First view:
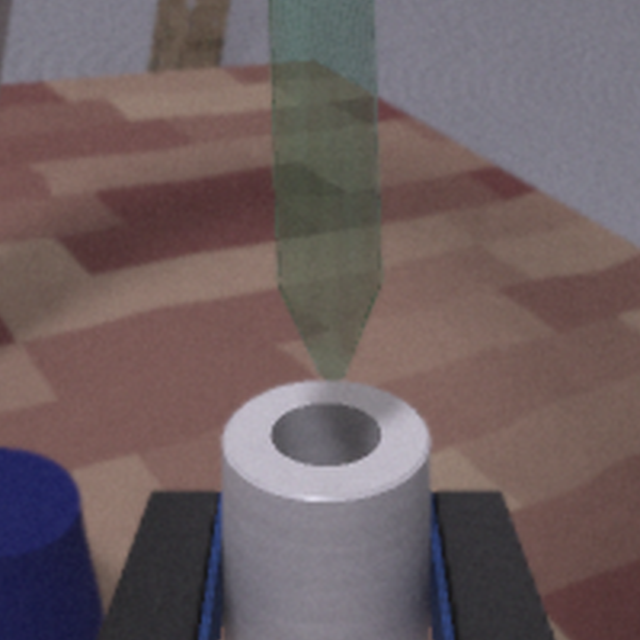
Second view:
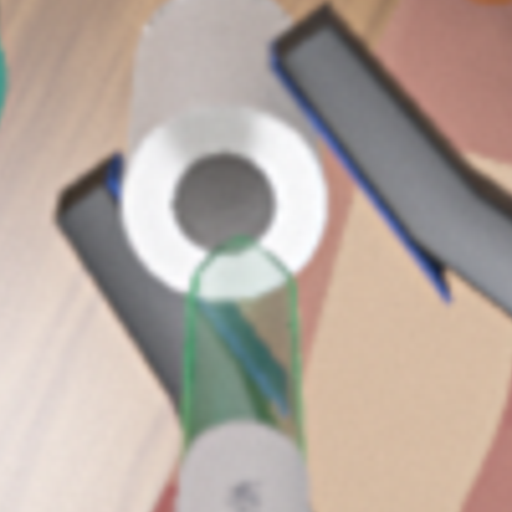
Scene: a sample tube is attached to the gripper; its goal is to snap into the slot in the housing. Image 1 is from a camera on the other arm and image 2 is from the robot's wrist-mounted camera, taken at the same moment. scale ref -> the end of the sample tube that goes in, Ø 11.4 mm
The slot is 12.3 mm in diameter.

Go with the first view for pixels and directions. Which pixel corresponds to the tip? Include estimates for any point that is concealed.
(332, 373)
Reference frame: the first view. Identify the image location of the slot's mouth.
(326, 433)
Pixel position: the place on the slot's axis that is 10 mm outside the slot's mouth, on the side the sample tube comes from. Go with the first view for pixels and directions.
(326, 344)
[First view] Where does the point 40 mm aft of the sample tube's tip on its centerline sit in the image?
(321, 10)
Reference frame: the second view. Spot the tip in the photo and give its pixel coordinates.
(242, 247)
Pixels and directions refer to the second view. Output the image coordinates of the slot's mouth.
(224, 204)
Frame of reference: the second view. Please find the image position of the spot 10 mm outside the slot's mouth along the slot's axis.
(225, 244)
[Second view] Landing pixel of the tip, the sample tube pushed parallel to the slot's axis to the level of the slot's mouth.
(240, 215)
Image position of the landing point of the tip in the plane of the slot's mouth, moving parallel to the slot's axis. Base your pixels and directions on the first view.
(332, 444)
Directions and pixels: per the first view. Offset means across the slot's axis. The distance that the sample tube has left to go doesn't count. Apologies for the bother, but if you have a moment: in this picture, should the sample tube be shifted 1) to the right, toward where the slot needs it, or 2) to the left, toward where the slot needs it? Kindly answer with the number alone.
2
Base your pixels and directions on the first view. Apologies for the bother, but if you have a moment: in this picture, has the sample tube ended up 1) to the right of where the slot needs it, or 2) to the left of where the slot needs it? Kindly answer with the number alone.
1
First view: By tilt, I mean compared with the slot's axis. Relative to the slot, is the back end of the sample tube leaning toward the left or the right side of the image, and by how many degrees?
Toward the left side, 2 degrees
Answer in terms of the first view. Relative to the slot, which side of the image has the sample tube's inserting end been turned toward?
Right
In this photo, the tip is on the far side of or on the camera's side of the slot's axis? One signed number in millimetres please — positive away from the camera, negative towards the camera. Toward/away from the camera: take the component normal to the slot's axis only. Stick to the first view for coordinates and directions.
-2.2
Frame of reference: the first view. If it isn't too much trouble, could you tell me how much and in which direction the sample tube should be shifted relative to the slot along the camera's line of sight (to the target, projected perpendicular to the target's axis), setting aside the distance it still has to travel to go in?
2.2 mm away from the camera
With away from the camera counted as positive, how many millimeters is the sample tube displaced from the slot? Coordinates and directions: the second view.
1.4 mm
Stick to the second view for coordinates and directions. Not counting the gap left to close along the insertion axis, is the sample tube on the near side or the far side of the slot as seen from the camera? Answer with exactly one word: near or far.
far
